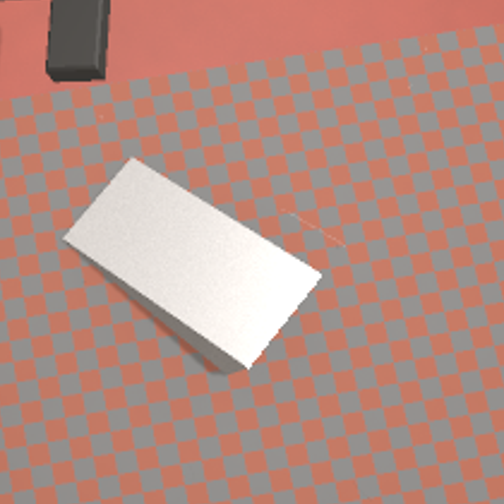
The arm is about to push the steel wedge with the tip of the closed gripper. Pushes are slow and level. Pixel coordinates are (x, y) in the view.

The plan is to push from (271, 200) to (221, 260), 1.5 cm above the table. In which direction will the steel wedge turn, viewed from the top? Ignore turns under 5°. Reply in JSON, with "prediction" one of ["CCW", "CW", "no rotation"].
{"prediction": "no rotation"}
